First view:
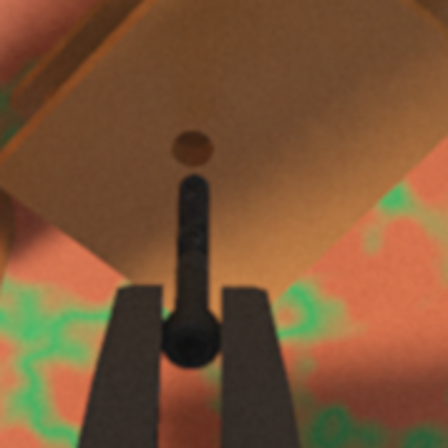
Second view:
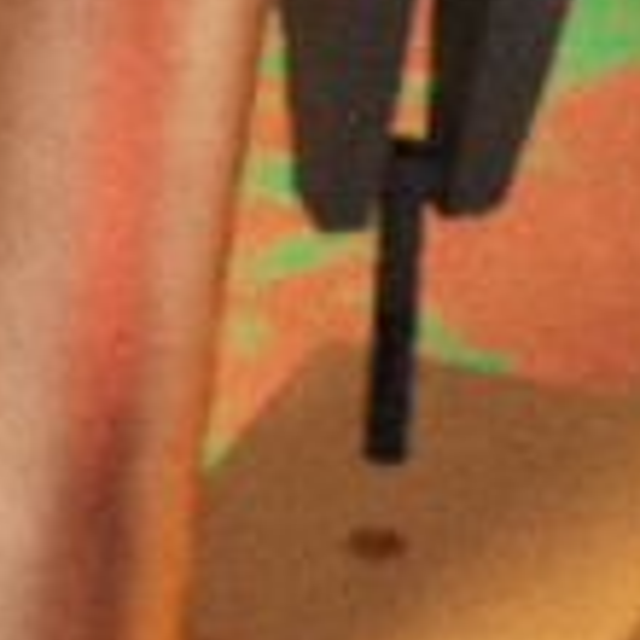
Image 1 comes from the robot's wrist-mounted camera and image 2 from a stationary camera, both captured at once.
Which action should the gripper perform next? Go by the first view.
It's lined up and straight, so push it straight in.
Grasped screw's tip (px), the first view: (194, 187)
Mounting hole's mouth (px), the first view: (192, 149)
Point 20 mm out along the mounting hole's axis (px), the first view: (190, 251)
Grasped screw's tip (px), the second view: (385, 456)
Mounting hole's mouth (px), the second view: (375, 544)
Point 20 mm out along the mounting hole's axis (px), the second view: (390, 322)
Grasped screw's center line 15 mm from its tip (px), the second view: (396, 288)
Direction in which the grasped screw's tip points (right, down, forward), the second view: [0.01, 0.79, 0.61]
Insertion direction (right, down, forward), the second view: [0.01, 0.79, 0.61]
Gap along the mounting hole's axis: 8.0 mm
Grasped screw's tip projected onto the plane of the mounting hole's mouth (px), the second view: (379, 544)
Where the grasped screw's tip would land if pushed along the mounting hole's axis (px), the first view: (195, 149)
